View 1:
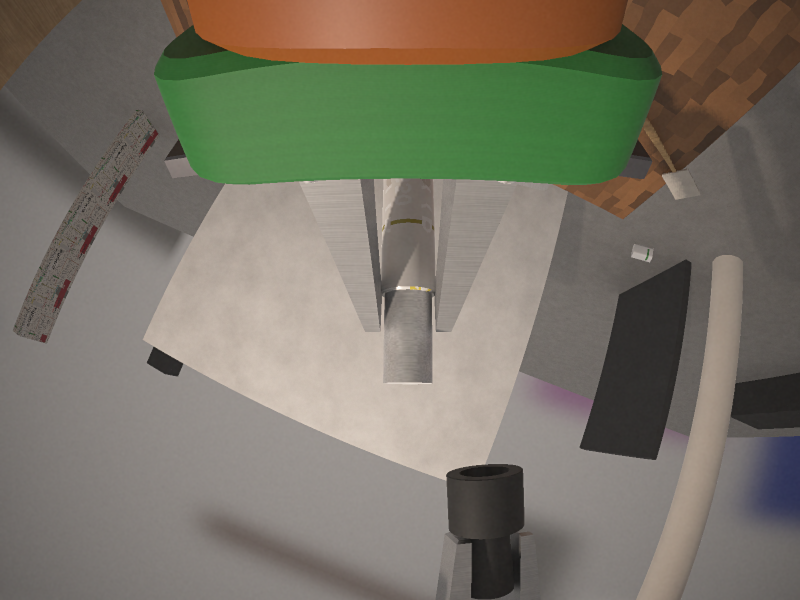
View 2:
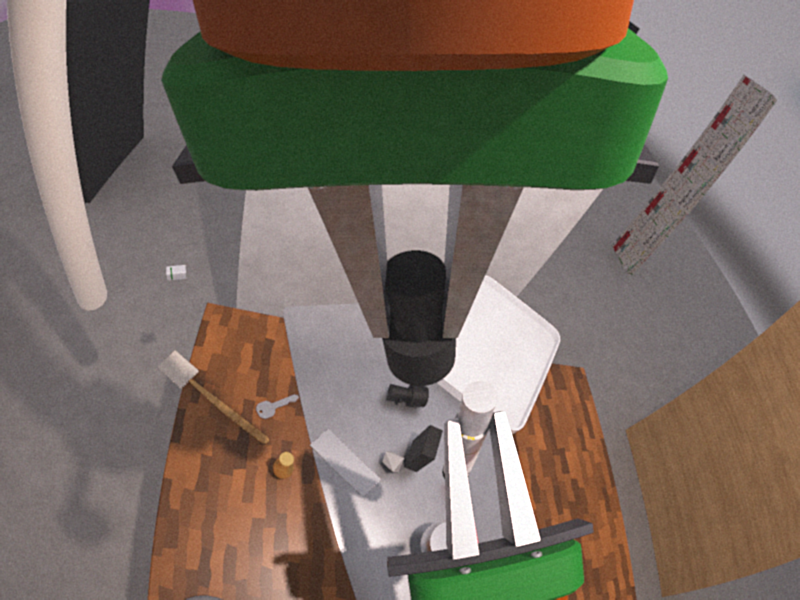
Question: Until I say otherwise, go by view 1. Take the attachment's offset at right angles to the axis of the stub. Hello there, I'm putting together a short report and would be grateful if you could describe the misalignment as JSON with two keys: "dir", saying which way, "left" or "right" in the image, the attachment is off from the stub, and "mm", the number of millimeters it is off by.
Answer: {"dir": "right", "mm": 25.8}
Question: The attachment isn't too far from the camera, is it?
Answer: Yes, it is.
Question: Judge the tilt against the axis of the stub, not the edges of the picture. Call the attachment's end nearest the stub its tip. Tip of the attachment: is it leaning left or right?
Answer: Left.
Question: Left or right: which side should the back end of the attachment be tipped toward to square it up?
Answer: Left
